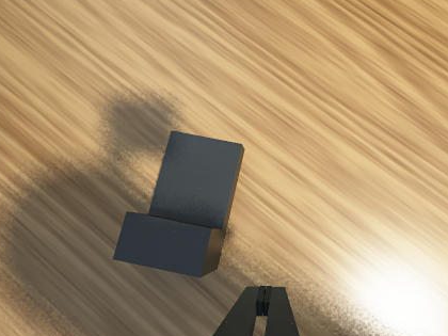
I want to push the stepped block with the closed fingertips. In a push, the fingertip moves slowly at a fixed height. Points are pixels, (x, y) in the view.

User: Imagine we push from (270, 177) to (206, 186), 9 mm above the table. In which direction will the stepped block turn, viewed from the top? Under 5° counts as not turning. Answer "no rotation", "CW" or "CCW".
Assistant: CCW
